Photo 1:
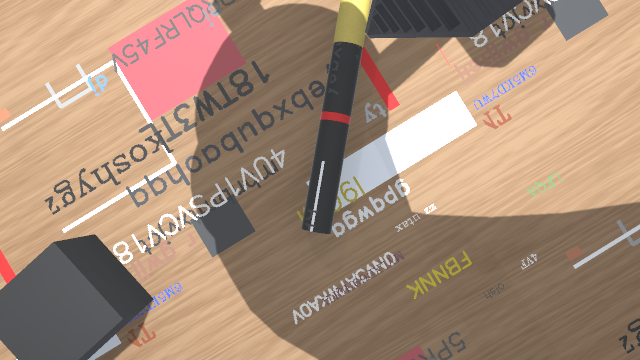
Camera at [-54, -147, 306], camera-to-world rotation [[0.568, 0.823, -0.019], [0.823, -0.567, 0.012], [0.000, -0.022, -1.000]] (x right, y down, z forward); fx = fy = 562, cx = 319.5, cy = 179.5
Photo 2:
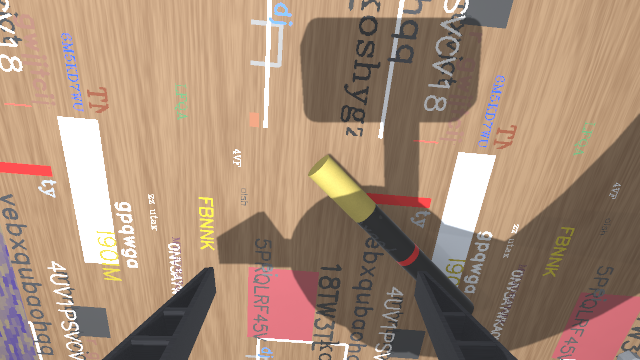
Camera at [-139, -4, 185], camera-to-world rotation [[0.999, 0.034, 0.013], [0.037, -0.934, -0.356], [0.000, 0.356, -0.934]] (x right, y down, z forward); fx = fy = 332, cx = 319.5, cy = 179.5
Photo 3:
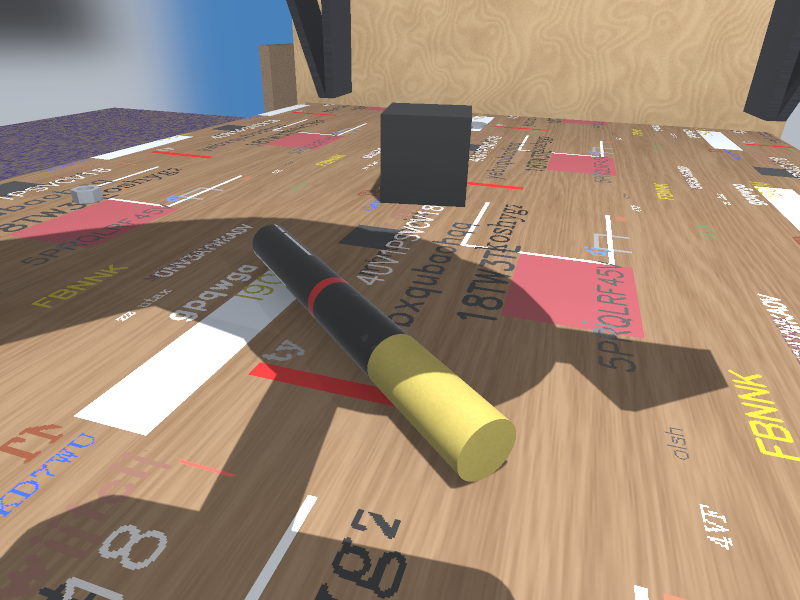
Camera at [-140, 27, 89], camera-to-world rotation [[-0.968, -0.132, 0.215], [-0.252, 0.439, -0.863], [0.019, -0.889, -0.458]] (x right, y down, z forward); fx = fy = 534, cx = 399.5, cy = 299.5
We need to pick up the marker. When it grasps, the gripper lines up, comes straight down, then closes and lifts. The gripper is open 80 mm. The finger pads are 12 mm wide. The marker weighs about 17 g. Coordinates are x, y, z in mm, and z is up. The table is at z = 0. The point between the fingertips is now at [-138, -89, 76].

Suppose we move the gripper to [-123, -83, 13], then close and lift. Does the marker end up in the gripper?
No
